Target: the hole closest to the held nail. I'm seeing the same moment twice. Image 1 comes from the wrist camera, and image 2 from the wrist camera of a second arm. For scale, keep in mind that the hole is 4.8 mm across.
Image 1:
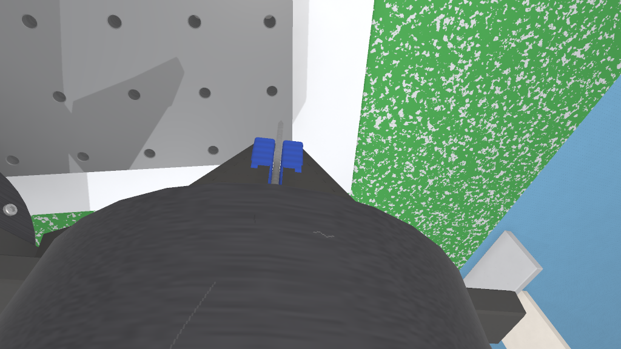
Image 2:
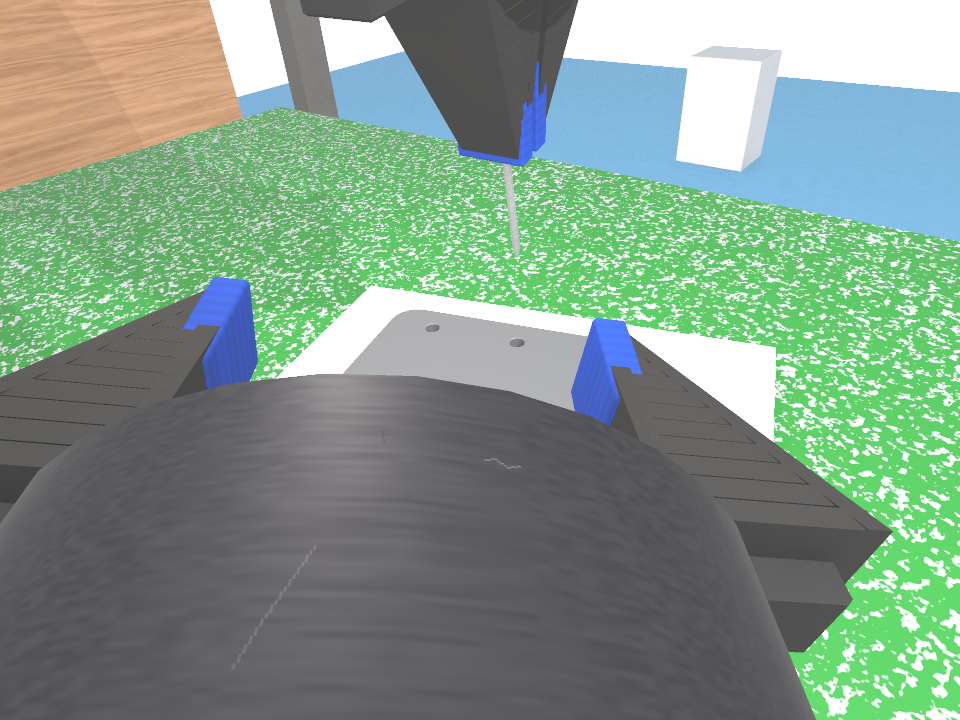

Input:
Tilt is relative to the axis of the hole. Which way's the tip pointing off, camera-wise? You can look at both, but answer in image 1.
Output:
Away from the camera.
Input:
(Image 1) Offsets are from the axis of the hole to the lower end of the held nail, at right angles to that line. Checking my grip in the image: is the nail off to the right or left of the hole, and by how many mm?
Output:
Right, 1.6 mm
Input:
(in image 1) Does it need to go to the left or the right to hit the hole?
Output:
left
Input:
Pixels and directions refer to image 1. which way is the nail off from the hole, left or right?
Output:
right
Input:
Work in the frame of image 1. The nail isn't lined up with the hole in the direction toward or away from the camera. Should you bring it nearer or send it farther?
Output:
Nearer
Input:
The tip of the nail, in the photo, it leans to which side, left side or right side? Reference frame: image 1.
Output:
right
